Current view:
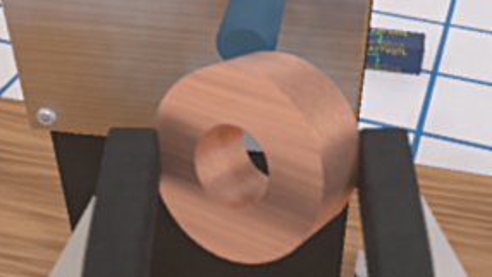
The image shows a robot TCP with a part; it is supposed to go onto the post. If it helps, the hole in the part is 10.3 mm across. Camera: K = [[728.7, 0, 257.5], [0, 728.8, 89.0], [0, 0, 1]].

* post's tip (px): [244, 48]
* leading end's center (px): [277, 142]
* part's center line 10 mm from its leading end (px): [235, 164]
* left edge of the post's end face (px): [221, 43]
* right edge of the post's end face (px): [267, 54]
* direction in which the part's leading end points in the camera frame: [0.51, -0.20, 0.84]
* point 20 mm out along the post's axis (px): [221, 132]
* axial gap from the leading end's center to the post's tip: 21.5 mm
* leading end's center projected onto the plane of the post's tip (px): [293, 50]

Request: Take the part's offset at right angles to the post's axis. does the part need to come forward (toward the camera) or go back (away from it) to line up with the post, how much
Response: back, 1.8 mm

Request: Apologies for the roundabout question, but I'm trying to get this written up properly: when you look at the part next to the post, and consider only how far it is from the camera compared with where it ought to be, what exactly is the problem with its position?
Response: It's too close to the camera

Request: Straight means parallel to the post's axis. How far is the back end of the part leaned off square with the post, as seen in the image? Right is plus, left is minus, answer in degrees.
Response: -27°

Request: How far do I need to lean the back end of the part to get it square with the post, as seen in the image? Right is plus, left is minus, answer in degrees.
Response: 27°

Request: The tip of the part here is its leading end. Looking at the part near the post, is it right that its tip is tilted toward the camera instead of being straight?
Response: No

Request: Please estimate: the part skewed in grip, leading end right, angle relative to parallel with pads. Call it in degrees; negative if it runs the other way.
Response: 31

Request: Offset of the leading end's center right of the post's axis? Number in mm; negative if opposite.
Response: 7.4

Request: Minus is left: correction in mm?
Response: -7.4 mm
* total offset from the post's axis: 7.6 mm
